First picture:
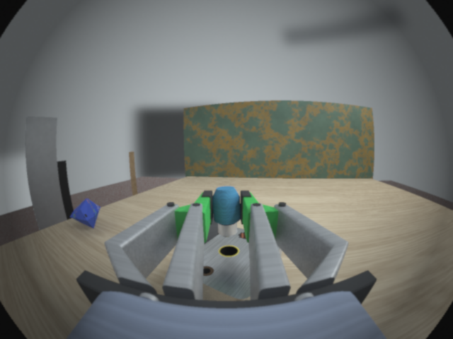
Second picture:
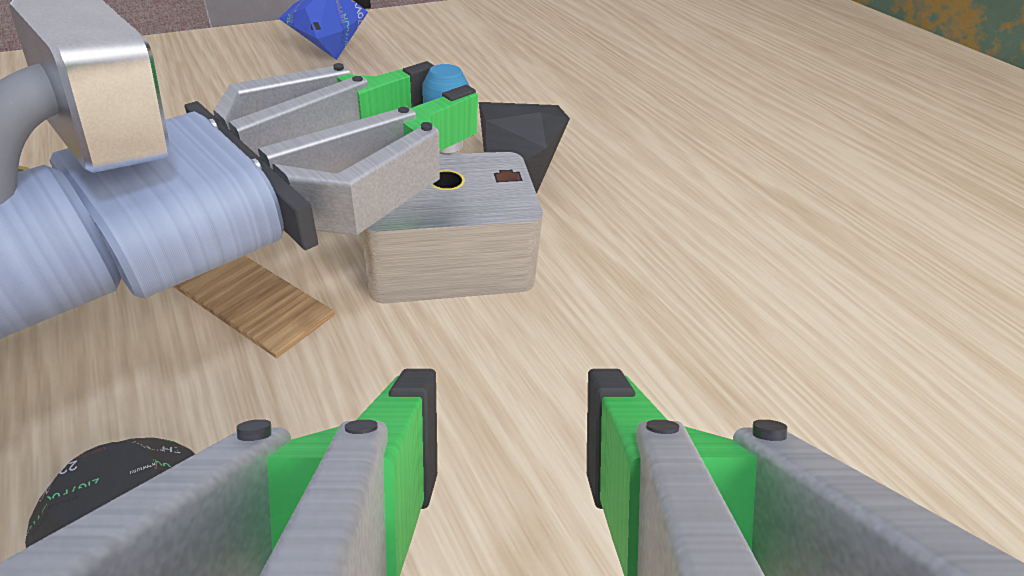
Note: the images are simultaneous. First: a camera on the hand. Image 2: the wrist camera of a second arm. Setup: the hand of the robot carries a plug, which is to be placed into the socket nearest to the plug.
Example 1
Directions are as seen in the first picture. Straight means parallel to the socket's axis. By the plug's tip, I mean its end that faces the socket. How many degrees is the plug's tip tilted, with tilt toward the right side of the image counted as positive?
2°
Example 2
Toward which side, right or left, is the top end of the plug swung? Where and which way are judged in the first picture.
left
